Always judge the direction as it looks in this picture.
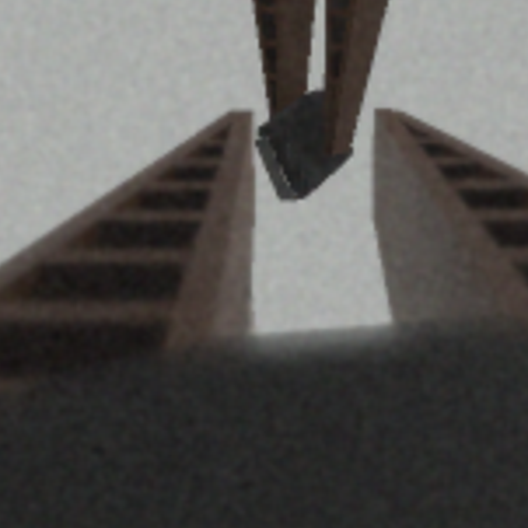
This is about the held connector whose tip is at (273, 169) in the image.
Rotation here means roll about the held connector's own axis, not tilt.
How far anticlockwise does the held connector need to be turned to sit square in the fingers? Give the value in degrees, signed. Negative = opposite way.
-20.5
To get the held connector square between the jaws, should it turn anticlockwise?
No
